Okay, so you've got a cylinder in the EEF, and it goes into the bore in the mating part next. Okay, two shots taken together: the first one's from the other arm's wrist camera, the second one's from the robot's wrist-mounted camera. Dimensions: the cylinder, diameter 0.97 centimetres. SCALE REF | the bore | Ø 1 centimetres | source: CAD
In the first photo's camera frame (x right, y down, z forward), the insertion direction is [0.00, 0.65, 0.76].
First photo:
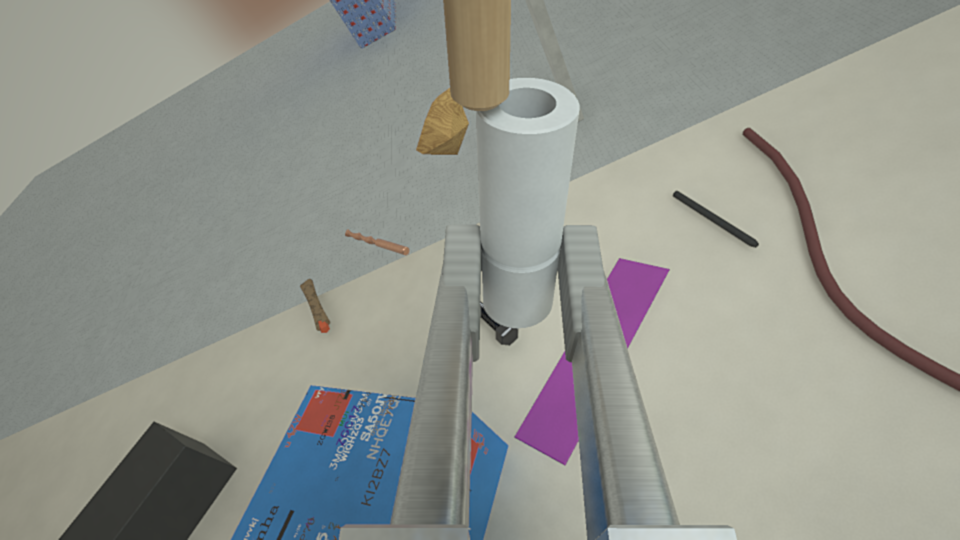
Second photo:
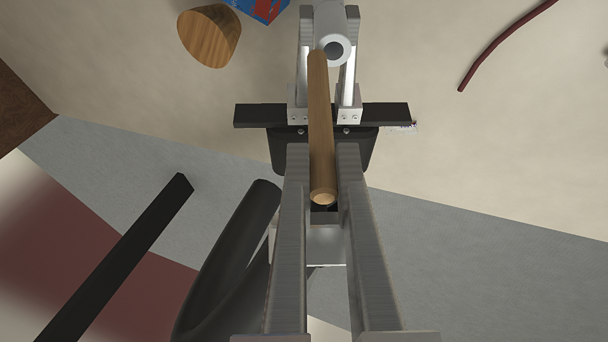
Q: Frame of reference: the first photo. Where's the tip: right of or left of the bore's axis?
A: left
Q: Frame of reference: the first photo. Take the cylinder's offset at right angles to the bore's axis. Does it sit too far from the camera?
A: No.
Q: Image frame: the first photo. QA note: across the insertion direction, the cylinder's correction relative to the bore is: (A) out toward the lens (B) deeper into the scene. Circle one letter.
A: B
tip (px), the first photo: (480, 99)
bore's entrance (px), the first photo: (527, 102)
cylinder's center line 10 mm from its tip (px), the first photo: (478, 38)
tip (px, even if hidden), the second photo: (316, 56)
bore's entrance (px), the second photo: (333, 51)
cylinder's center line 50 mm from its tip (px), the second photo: (320, 130)
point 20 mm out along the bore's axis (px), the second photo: (336, 76)
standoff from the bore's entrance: 1.6 mm
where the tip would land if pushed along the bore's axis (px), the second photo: (316, 54)
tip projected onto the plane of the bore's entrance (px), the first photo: (480, 108)
